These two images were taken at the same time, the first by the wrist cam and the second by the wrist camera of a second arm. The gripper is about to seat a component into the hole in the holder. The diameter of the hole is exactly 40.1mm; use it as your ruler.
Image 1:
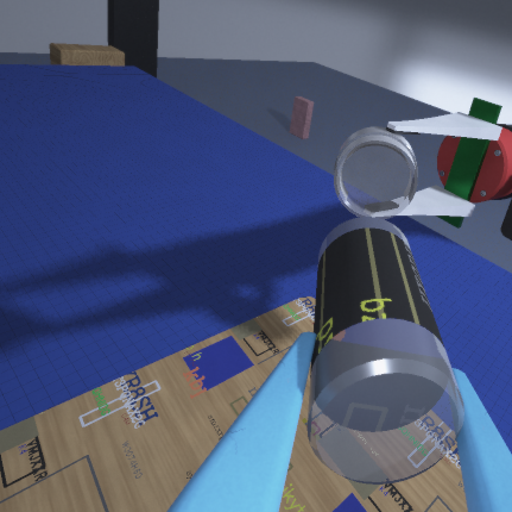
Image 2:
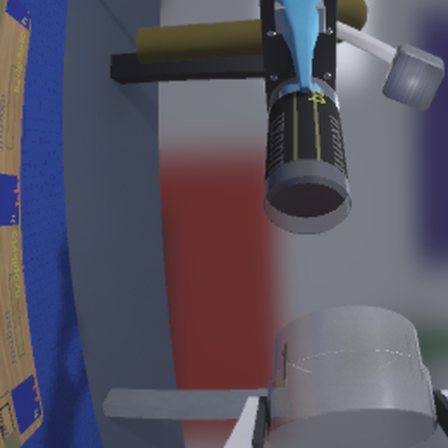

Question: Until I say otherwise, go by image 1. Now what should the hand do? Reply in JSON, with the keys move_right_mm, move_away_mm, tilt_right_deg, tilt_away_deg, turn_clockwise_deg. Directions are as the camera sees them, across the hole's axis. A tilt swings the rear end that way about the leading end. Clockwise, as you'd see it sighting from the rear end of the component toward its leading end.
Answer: {"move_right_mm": 3.2, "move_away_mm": -10.5, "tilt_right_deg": -6, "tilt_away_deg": -1, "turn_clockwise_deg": 0}
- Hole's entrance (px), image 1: (375, 181)
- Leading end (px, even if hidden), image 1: (364, 256)
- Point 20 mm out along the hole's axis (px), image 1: (375, 194)
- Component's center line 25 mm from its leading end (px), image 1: (369, 293)
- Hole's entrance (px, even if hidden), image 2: (345, 345)
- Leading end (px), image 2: (307, 210)
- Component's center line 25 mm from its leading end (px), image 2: (306, 169)
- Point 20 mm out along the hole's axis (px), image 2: (341, 296)
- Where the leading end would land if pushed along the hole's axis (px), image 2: (311, 347)
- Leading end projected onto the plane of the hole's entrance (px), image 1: (369, 198)
